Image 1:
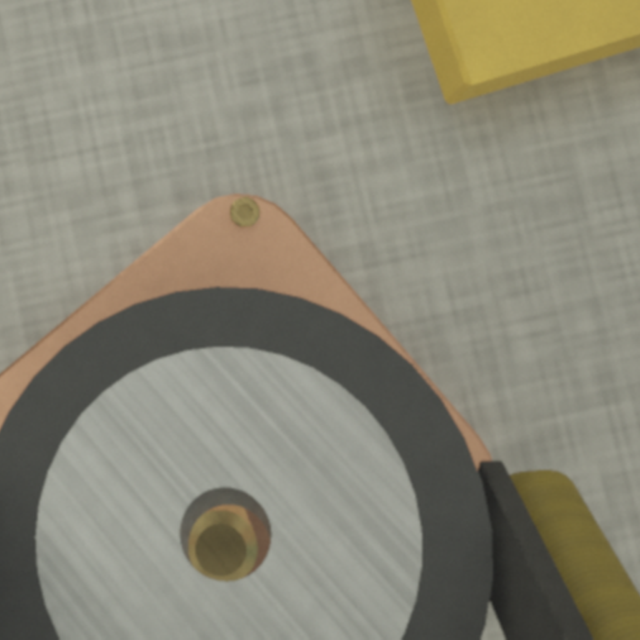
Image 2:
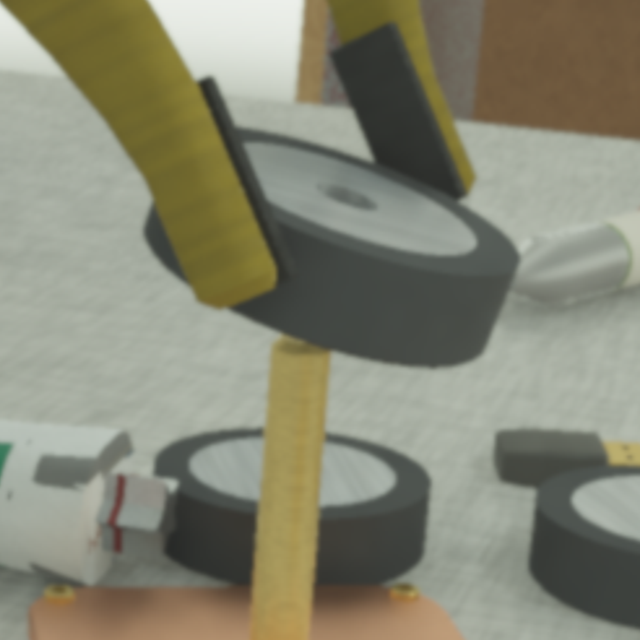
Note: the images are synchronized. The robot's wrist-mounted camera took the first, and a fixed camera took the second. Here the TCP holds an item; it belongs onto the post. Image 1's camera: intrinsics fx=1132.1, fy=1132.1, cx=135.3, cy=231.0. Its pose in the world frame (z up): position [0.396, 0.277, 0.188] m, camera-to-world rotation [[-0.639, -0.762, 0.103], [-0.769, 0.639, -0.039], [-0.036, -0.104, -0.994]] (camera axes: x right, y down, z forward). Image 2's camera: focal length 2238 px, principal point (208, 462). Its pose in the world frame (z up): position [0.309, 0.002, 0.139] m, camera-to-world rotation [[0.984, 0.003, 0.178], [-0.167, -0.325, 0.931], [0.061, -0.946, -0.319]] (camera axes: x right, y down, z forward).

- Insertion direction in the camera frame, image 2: [-0.06, 0.95, 0.32]
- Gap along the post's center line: 7.2 mm
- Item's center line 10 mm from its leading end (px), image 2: (338, 220)
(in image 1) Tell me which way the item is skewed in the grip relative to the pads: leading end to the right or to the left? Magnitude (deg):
6° right
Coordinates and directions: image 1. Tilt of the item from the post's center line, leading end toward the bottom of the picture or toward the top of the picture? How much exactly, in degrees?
15° down
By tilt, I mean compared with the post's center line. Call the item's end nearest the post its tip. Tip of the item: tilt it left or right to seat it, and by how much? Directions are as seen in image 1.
Left by 4°
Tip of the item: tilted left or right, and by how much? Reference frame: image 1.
Right by 4°
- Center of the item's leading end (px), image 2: (313, 289)
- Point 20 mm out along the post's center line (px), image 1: (229, 587)
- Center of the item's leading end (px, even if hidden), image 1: (229, 547)
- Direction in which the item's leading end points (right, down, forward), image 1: [0.10, 0.35, 0.93]
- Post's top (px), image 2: (301, 337)
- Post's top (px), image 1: (220, 549)
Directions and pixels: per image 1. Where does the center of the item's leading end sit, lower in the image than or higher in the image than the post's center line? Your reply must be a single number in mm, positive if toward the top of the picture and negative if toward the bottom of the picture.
1.5
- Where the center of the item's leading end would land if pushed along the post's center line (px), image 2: (309, 340)
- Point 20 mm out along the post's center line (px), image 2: (313, 192)
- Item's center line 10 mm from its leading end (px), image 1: (226, 537)
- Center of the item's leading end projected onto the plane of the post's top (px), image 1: (226, 535)
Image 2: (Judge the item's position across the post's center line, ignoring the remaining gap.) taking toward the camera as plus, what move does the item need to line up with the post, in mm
-1.3 mm
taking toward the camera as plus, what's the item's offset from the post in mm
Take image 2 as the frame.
+1.3 mm
